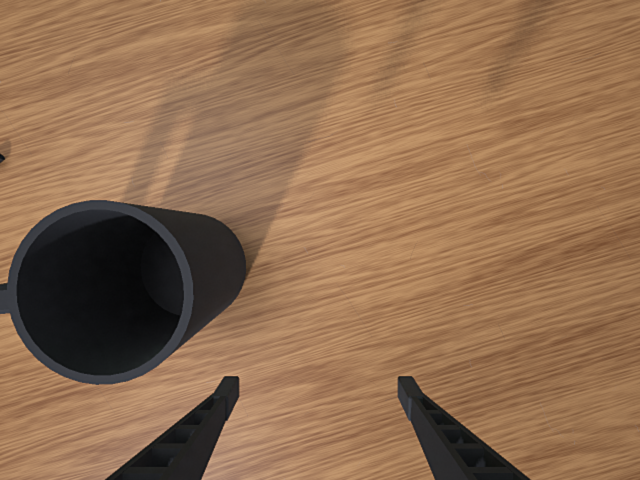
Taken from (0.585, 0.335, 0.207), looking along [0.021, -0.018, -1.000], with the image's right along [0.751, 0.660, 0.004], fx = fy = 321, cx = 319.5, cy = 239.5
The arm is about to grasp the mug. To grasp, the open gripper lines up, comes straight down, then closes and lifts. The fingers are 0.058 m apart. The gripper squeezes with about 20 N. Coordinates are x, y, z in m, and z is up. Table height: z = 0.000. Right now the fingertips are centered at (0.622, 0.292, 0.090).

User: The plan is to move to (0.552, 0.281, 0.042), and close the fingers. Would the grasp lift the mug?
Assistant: Yes.

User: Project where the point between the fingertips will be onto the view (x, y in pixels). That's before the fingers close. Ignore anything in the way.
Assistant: (201, 267)

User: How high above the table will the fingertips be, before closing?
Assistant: 0.042 m

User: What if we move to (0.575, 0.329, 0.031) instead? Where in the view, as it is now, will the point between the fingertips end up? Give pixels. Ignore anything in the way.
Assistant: (297, 228)

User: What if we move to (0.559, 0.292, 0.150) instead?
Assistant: (52, 316)

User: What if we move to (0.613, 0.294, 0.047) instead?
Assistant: (308, 329)

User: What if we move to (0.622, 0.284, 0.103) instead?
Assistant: (302, 423)

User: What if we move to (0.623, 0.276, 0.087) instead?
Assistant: (290, 416)
